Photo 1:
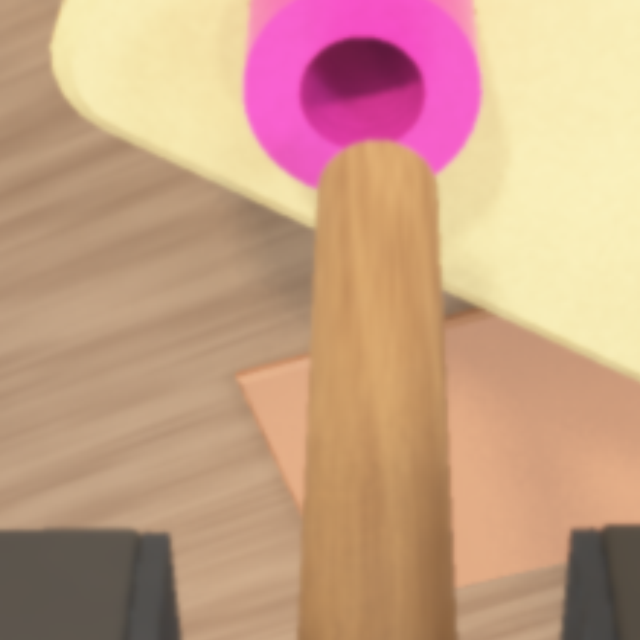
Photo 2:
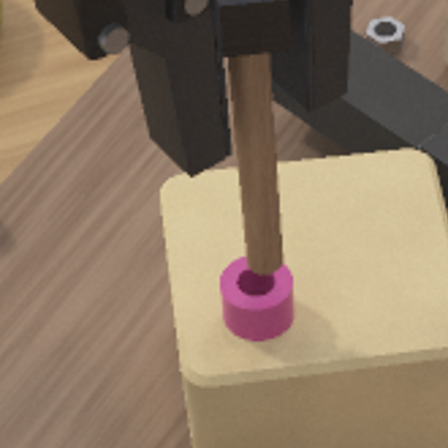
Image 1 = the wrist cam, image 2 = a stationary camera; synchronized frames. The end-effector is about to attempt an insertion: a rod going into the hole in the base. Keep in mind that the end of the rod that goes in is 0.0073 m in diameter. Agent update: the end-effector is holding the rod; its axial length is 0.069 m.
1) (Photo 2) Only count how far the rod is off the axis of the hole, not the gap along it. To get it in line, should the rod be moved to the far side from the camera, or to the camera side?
To the far side from the camera, 2 mm.
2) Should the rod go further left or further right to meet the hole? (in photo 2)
left
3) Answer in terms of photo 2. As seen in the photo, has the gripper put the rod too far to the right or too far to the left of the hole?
It has put it too far to the right.
